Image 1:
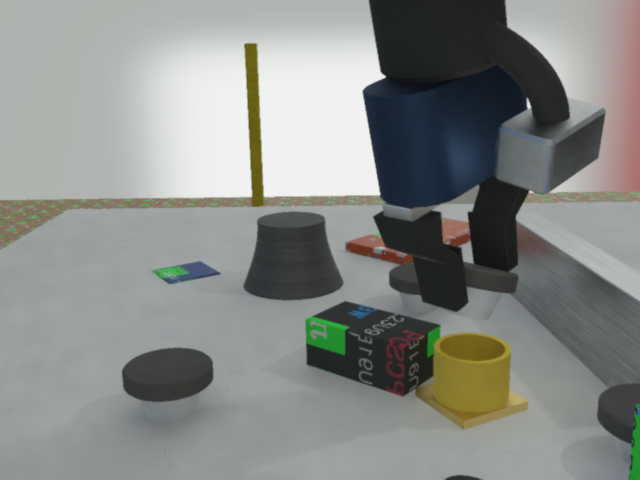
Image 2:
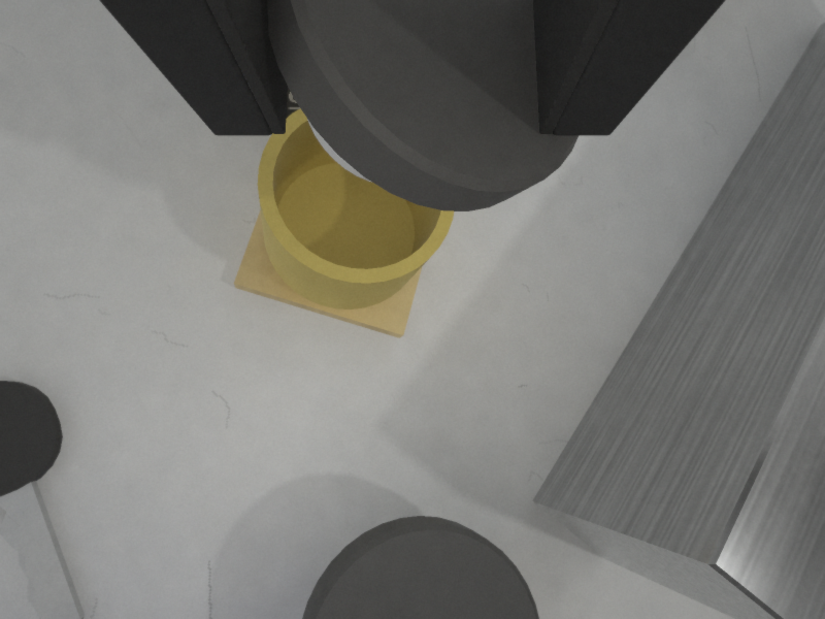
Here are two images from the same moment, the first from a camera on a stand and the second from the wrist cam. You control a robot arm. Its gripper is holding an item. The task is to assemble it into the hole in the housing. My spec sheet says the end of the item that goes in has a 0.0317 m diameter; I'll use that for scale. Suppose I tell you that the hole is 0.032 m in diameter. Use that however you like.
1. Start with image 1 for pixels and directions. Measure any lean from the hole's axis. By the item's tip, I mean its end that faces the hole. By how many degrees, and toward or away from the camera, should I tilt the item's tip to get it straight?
14 degrees, away from the camera.

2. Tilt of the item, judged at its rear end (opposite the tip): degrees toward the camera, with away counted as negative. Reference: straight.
-14°

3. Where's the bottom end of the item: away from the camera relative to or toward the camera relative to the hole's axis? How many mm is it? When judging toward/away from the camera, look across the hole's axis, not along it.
Away, 4 mm
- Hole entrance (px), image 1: (472, 347)
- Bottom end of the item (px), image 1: (463, 313)
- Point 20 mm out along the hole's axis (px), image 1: (473, 309)
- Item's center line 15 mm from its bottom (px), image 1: (469, 283)
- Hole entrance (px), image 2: (360, 186)
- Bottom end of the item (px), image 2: (376, 111)
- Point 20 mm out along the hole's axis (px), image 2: (379, 132)
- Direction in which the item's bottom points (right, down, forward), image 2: [-0.50, 0.17, 0.85]
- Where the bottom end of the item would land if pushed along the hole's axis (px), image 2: (362, 158)
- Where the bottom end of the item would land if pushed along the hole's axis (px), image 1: (462, 343)
